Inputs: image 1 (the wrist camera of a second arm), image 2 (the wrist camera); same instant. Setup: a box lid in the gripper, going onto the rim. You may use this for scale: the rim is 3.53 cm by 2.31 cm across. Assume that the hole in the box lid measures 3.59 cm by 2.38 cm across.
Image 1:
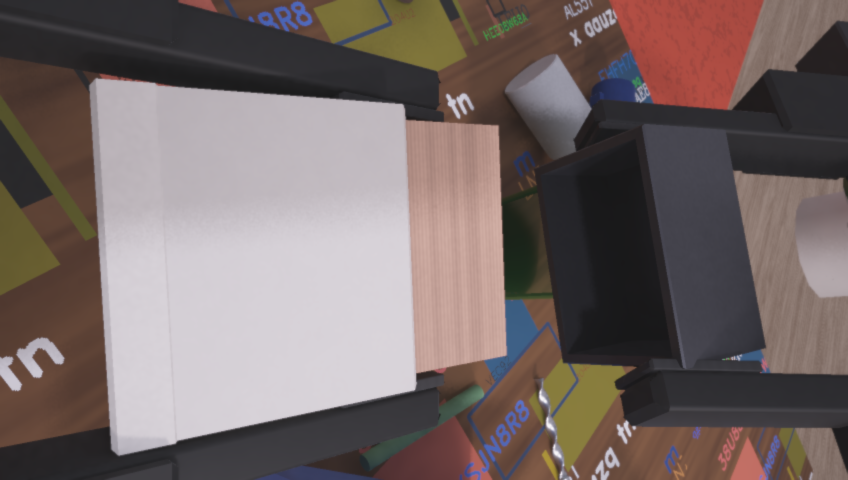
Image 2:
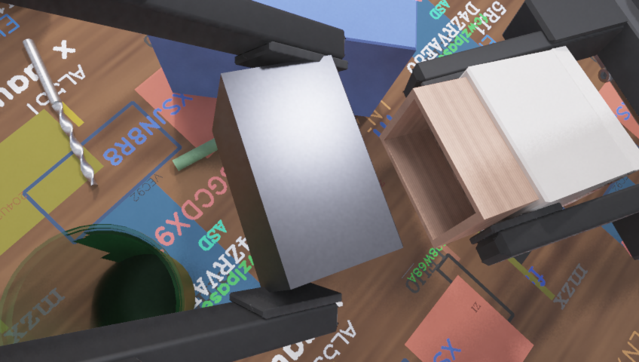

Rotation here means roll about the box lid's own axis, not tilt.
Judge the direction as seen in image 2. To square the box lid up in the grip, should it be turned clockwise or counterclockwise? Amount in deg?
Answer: Clockwise, 17 degrees

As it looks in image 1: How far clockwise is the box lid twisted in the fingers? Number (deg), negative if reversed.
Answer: 17
